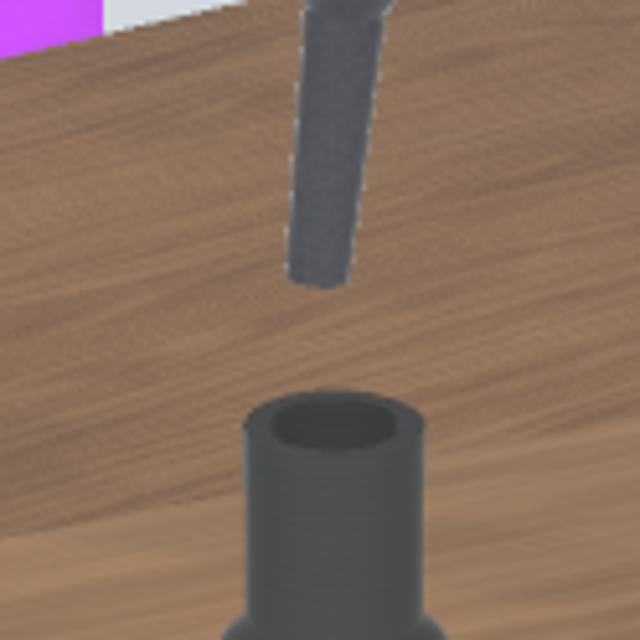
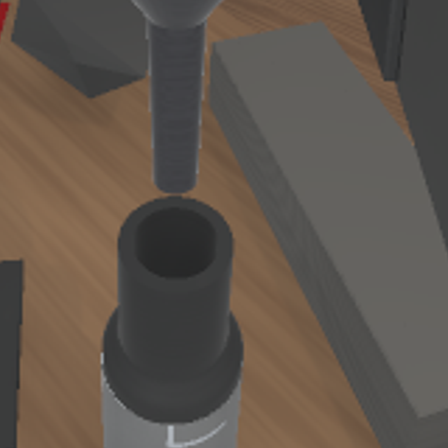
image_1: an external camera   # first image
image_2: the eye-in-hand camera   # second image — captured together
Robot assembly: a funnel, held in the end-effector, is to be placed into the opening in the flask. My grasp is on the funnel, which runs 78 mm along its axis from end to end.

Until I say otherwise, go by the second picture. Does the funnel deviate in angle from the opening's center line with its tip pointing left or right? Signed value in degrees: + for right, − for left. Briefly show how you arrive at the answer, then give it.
Tip at [175, 178]
30 mm back along its center line: [176, 34]
If it were straight, that would be at [179, 45]
The difference has a component of 2.7 px left
At about 6.08 px/mm, that's 2.7 / 6.08 = 0.4 mm
Its top leans asin(0.4 / 30) = 1° that way, so its tip points right
Answer: 1

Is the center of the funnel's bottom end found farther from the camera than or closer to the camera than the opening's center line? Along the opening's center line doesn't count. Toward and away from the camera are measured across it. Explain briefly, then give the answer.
The second picture: tip at [175, 178], opening at [175, 241]
The first picture: tip at [317, 275], opening at [334, 424]
Let g be the gap along the axis, d the offset away from the second picture's camera, and s the offset to the right in the second picture
s ≈ -0.4 mm
In the second picture it looks 10.4 mm out along the axis: 0.64 g + 0.77 d = 10.4
In the first picture it looks 17.9 mm out along the axis: 0.92 g - 0.11 d - 0.37 s = 17.9
Solving: g = 19.0 mm, d = -2.3 mm
Answer: closer

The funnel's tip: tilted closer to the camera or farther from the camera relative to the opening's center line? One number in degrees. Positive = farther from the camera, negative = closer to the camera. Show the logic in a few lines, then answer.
If it were straight, the funnel would be seen about 43° from end-on
It's seen about 49° from end-on
Its top leans 49 - 43 = 6° farther from the camera, so its tip points closer to the camera
Answer: -6
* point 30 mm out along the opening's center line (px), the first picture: [334, 192]
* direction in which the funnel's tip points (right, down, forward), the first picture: [-0.11, 0.94, 0.33]
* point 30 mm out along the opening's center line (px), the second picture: [179, 123]
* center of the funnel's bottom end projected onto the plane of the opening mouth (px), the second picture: [173, 251]
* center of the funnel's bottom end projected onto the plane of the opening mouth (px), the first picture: [317, 421]

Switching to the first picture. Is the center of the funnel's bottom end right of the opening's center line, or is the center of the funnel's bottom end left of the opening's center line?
left
